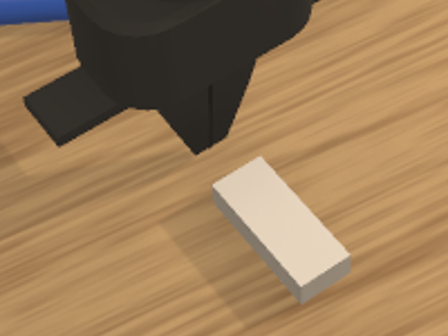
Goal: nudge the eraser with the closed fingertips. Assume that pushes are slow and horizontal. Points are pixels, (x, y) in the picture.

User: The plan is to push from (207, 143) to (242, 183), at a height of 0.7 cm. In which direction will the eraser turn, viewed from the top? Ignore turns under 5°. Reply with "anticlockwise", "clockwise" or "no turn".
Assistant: no turn
